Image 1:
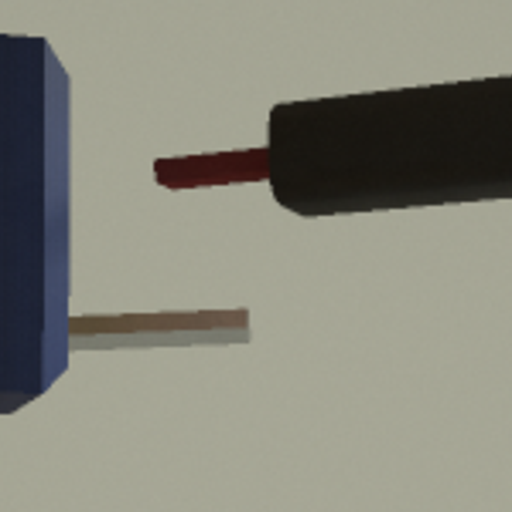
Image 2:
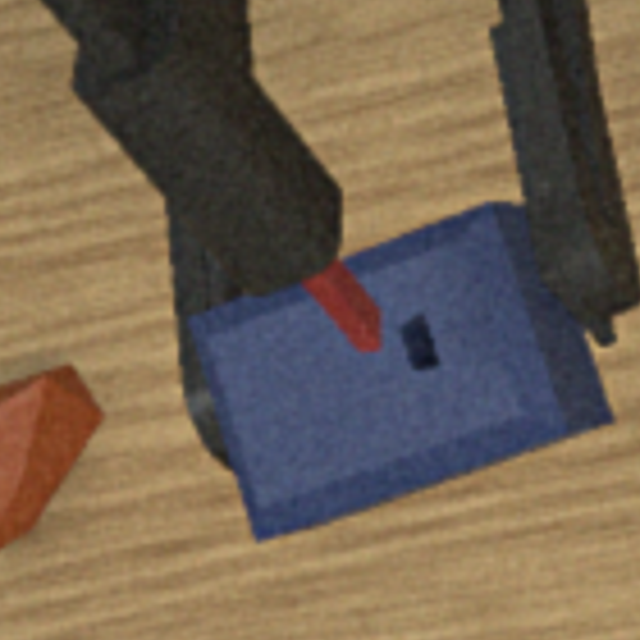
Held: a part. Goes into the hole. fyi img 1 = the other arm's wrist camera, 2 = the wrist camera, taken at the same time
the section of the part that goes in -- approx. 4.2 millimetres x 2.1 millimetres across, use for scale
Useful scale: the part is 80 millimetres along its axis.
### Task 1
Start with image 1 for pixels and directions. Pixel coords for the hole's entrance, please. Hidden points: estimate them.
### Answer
(56, 171)

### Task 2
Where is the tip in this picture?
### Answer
(164, 175)

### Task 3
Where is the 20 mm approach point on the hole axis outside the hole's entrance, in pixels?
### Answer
(279, 185)

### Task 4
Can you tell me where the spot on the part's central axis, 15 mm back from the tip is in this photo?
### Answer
(323, 158)

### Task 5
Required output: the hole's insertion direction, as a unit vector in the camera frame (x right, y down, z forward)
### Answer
[-0.96, -0.01, -0.28]

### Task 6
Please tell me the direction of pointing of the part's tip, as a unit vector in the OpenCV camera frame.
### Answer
[-0.92, 0.03, 0.39]

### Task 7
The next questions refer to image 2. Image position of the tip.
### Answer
(371, 334)

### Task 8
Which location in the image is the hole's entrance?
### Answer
(418, 343)

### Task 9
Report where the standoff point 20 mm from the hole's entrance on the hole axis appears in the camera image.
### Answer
(318, 351)

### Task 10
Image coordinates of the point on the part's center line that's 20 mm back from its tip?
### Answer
(237, 171)

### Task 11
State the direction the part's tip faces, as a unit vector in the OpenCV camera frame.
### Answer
[0.47, 0.68, 0.56]

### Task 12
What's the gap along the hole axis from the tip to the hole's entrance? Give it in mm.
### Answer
9.2 mm

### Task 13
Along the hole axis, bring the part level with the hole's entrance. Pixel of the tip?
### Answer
(414, 331)

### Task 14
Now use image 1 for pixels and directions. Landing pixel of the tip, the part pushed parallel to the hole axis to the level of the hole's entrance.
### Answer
(58, 168)

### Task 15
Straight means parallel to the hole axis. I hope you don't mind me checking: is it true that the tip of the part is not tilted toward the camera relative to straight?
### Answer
Yes

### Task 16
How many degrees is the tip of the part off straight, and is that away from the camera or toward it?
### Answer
39°, away from the camera
